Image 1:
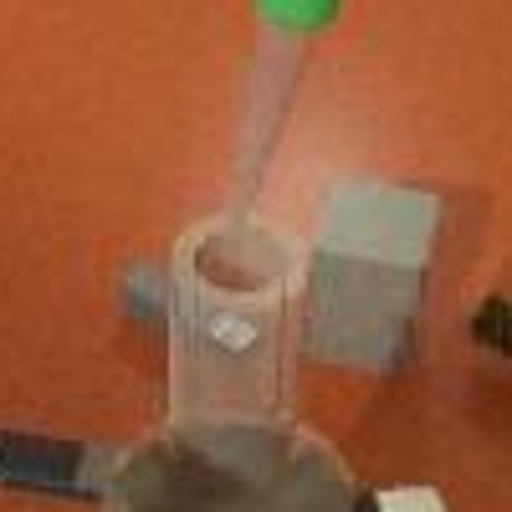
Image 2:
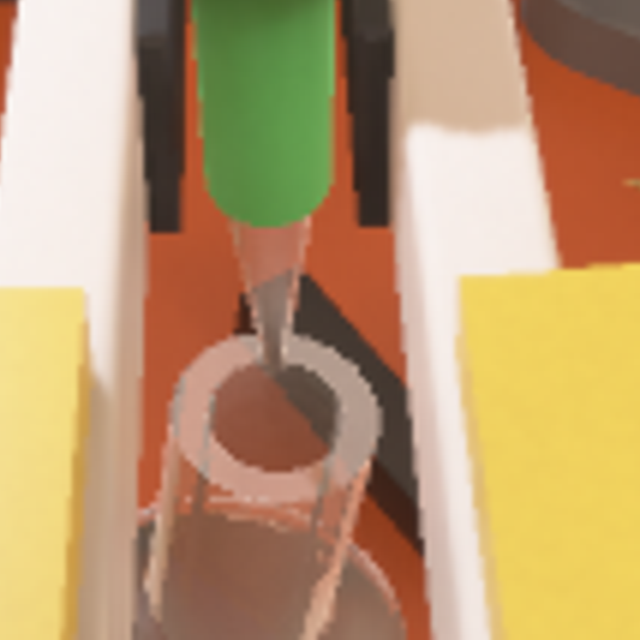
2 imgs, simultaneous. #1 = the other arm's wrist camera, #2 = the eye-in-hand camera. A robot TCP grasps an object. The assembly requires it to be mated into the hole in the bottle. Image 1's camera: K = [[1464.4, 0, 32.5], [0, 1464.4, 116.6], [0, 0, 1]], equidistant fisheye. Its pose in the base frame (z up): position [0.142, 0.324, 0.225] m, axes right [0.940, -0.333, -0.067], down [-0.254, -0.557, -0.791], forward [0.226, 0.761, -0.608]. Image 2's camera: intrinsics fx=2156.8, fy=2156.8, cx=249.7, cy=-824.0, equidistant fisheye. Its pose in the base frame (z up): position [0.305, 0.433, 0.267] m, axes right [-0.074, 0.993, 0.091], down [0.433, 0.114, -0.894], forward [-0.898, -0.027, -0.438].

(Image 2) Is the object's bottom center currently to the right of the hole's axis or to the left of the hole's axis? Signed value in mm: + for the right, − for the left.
-0.9

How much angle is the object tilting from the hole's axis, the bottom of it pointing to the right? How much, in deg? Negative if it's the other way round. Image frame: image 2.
+5

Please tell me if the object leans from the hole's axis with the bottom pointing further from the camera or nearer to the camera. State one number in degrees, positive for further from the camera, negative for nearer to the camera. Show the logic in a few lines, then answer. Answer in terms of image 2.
If it were straight, the object would be seen about 33° from end-on
It's seen about 24° from end-on
Its rear end leans 33 - 24 = 9° nearer to the camera, so its bottom points further from the camera
So: +9

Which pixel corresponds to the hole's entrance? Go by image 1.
[241, 259]

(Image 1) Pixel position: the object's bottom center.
[231, 238]

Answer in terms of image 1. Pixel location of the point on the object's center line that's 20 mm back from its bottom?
[265, 112]

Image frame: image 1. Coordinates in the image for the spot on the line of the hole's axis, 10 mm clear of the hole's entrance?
[243, 199]

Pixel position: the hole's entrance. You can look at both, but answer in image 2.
[275, 415]

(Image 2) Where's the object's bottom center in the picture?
[274, 368]

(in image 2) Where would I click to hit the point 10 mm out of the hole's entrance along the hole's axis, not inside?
[287, 356]

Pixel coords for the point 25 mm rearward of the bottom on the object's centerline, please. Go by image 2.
[270, 239]

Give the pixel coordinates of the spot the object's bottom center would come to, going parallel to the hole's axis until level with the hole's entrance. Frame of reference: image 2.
[268, 397]

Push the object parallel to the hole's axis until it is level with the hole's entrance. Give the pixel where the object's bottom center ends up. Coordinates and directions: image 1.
[230, 268]
